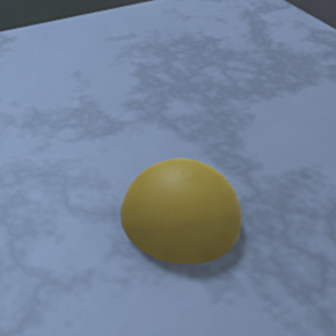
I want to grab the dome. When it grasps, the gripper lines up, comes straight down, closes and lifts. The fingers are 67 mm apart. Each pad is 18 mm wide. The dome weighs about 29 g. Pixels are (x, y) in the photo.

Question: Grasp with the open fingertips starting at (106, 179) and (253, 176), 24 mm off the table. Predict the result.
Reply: It slips out of the fingers as they lift.
